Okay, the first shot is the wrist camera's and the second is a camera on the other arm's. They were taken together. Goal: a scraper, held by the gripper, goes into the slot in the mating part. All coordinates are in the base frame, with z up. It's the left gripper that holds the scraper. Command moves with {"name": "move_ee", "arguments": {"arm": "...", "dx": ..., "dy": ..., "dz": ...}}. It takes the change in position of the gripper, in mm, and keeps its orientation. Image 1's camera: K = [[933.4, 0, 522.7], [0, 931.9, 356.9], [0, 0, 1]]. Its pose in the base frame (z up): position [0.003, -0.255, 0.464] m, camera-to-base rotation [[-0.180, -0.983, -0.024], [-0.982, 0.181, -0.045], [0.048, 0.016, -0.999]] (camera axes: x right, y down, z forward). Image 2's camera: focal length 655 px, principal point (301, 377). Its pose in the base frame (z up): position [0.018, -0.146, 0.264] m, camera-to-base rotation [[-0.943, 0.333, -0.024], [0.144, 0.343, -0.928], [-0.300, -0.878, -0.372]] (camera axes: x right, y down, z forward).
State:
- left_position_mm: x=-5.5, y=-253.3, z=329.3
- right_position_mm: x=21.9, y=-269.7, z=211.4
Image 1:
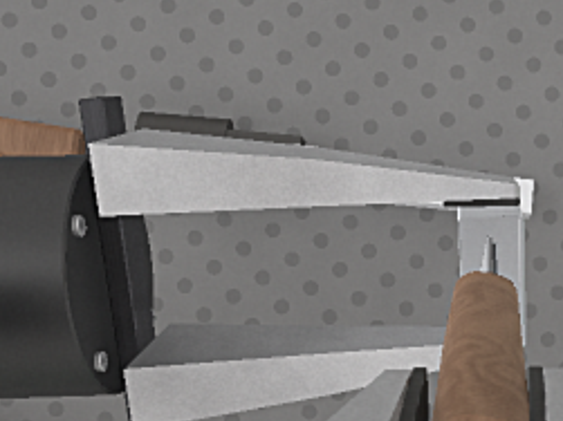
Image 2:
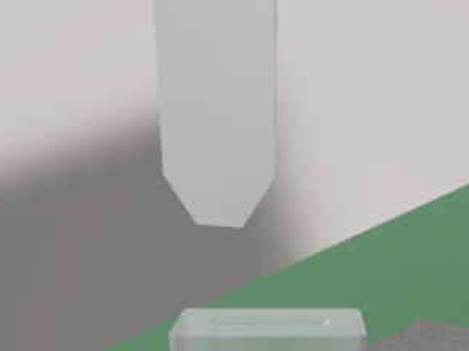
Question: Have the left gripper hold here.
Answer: {"name": "move_ee", "arguments": {"arm": "left", "dx": 0.0, "dy": 0.0, "dz": 0.0}}
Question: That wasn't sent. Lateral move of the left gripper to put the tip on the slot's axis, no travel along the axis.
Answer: {"name": "move_ee", "arguments": {"arm": "left", "dx": -8.0, "dy": -1.8, "dz": -2.5}}
